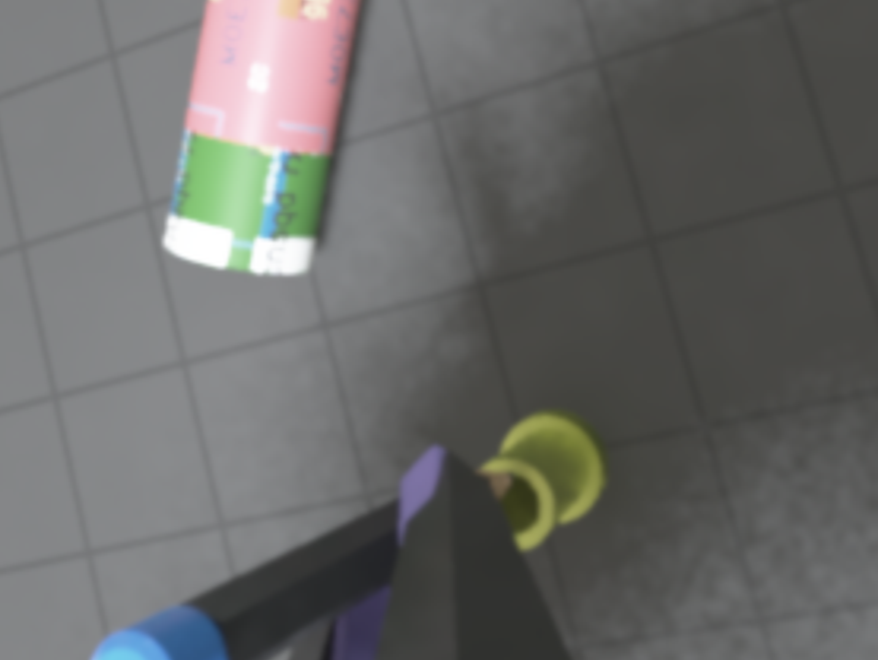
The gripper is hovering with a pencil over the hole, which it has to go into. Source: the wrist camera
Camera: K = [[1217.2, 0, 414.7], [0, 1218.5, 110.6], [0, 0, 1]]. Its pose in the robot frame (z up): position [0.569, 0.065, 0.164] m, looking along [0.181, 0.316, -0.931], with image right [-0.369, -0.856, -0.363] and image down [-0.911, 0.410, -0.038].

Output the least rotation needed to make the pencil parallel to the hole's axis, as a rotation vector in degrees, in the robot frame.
[2, -4, 0]
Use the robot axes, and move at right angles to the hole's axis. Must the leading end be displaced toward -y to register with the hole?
no
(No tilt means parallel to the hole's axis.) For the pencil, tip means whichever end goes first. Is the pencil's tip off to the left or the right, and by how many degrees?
The right, 2.8°
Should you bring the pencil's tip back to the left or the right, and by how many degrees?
The left, 2.8°
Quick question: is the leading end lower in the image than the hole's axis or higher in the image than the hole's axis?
higher
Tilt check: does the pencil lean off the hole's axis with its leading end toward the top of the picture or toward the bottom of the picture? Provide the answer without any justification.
down
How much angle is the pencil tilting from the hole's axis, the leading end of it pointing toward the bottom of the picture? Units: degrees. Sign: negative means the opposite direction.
2.6
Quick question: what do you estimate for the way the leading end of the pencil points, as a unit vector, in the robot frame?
[-0.06, -0.03, -1.00]
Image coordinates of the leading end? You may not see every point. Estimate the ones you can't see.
[511, 474]
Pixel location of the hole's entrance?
[510, 504]
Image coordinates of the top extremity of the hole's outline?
[510, 473]
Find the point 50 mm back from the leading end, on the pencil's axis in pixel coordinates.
[360, 558]
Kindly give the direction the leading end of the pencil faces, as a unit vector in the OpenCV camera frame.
[0.41, 0.08, 0.91]
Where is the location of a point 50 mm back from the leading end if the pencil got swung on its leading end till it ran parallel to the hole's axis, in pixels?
[380, 582]
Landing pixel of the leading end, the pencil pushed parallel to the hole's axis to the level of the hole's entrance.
[512, 473]
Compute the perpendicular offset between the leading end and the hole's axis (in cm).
0.46 cm
